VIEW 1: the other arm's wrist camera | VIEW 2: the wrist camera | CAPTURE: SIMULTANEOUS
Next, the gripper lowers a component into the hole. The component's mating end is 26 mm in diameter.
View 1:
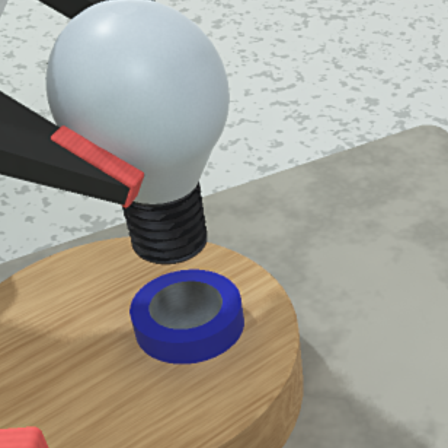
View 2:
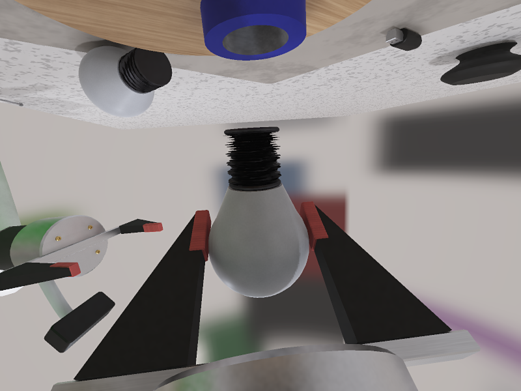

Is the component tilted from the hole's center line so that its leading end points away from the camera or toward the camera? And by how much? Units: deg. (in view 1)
away, 2°
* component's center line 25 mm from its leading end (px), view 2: (255, 182)
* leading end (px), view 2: (251, 128)
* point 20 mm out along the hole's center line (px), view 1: (177, 262)
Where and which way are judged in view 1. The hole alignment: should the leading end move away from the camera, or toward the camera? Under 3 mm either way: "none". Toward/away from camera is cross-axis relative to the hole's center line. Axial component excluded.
away
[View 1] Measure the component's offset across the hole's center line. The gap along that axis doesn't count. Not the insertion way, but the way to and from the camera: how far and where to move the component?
4.9 mm farther from the camera
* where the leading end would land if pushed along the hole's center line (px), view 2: (244, 44)
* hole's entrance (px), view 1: (185, 304)
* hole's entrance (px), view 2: (255, 42)
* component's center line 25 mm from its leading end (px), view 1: (158, 181)
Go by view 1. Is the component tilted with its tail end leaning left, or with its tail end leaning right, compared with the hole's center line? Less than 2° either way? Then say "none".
none
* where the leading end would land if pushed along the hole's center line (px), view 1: (185, 313)
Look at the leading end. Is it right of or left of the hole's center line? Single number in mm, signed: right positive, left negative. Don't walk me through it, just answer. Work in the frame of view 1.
-0.8
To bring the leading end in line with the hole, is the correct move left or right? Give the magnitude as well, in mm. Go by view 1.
right, 0.8 mm
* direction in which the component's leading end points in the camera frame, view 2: [-0.05, -0.96, -0.27]
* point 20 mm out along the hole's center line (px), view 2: (259, 95)
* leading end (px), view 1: (170, 241)
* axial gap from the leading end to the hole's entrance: 33.2 mm
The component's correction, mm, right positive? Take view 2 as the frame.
4.7 mm
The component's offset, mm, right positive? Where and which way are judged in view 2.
-4.7 mm
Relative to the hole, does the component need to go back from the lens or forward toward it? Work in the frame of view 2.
Forward toward the lens, 1.6 mm.
